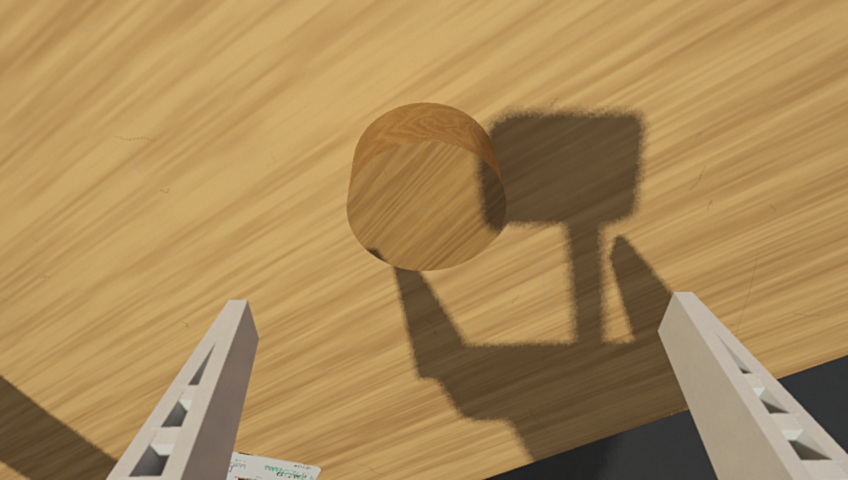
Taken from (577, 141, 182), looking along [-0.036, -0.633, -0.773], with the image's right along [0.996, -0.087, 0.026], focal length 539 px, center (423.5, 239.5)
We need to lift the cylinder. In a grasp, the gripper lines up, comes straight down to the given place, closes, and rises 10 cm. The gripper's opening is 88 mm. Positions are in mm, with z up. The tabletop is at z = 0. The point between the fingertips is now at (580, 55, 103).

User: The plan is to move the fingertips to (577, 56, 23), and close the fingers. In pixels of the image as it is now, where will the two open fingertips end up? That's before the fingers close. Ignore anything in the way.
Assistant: (298, 136) and (566, 133)

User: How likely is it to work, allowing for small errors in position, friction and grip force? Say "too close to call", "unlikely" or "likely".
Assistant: unlikely

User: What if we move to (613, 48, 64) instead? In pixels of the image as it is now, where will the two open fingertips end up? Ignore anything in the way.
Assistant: (411, 219) and (728, 215)

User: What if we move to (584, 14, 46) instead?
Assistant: (337, 273) and (593, 269)

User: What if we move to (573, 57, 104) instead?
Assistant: (219, 319) and (639, 312)

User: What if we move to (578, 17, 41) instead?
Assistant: (319, 260) and (571, 256)

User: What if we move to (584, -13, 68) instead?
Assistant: (345, 377) and (600, 371)

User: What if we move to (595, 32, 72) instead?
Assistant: (356, 289) and (663, 283)

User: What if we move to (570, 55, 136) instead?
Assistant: (151, 473) and (679, 461)
